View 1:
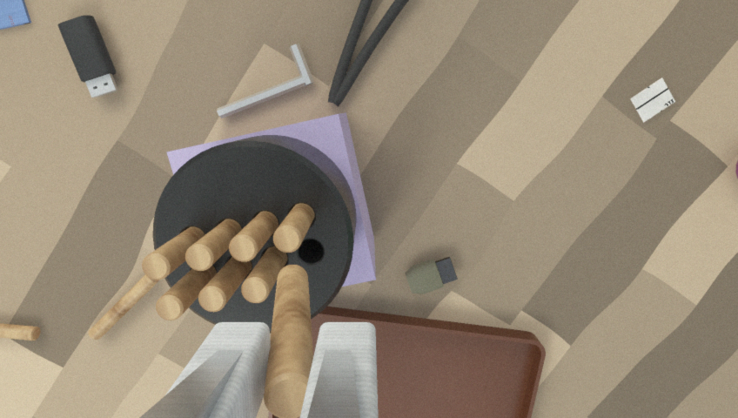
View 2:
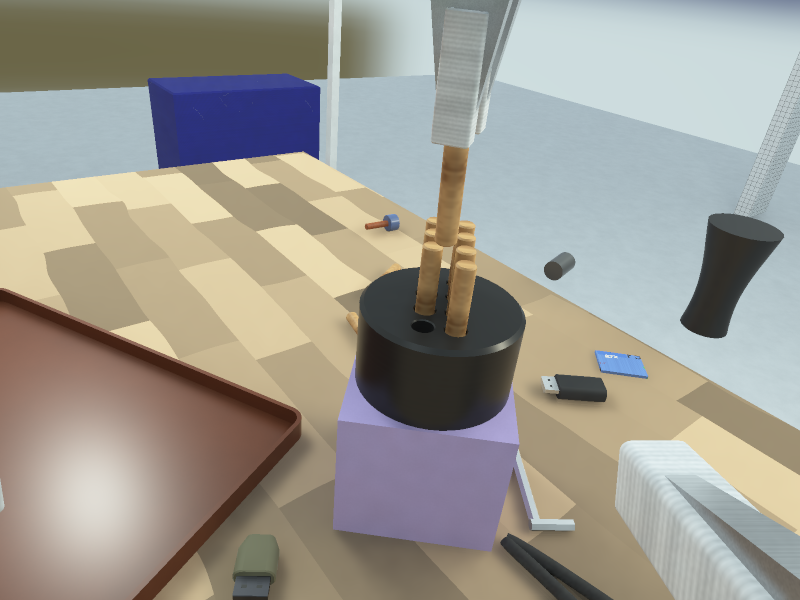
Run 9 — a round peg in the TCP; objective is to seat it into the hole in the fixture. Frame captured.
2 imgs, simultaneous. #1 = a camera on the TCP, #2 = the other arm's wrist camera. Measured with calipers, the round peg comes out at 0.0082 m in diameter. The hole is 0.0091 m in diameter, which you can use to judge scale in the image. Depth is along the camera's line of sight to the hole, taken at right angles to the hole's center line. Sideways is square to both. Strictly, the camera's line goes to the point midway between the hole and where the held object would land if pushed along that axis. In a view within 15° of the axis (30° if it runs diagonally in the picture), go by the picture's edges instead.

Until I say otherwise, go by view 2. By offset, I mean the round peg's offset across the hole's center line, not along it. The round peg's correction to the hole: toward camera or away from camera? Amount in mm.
Away from camera, 0.7 mm.
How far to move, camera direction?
0.7 mm away from the camera.
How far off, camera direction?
0.7 mm too close to the camera.
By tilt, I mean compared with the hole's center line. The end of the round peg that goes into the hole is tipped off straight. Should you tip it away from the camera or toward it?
toward
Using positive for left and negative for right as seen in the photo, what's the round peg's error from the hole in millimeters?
-4.3 mm
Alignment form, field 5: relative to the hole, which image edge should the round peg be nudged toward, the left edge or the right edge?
Left edge
